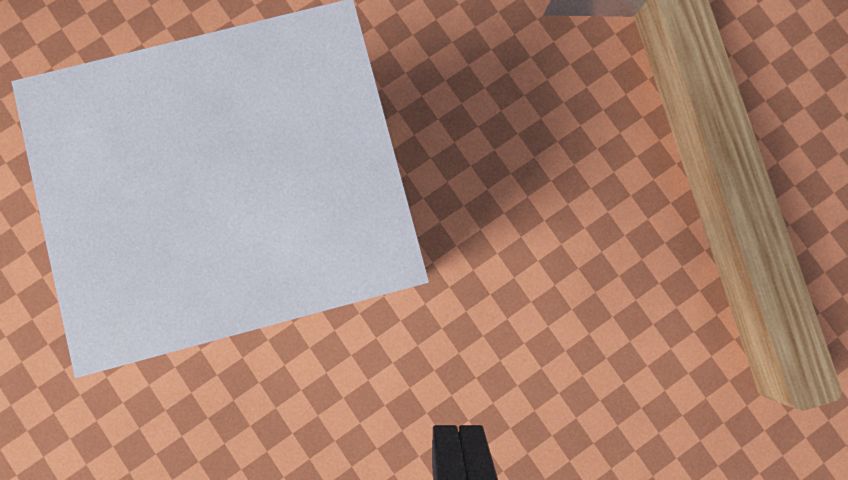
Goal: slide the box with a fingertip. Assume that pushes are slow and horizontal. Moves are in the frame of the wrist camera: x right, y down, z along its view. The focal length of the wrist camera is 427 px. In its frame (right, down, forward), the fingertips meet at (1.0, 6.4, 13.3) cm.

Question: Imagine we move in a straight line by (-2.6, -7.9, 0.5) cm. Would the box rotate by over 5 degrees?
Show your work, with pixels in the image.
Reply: The push goes from (457, 444) to (374, 191).
In the image, it goes mostly up.
The center of mass is at (270, 204). Projected to the push's height, it's at (228, 185).
The push's line passes right of the center of mass.
Pushing up, right of the center of mass, turns it counterclockwise.
Answer: Yes

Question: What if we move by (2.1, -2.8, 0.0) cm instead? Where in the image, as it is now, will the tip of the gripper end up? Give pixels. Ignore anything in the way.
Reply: (523, 353)
